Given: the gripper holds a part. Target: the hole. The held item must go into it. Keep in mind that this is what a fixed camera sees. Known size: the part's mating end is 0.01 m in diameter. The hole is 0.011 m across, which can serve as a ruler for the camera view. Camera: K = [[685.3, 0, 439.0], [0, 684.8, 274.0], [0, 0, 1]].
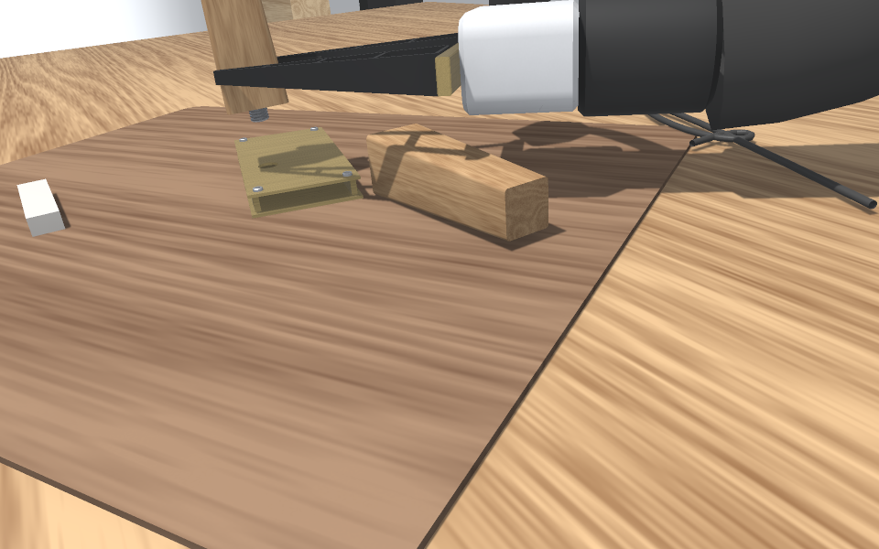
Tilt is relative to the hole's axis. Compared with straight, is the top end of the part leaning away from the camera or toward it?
Toward
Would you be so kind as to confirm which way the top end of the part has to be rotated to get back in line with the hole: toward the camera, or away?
Away
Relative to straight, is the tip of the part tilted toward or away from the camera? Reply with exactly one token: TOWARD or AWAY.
AWAY
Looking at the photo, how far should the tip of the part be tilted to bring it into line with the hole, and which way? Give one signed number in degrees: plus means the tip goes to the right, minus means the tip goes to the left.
-3°
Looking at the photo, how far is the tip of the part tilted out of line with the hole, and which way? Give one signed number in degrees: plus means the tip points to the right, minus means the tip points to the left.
3°
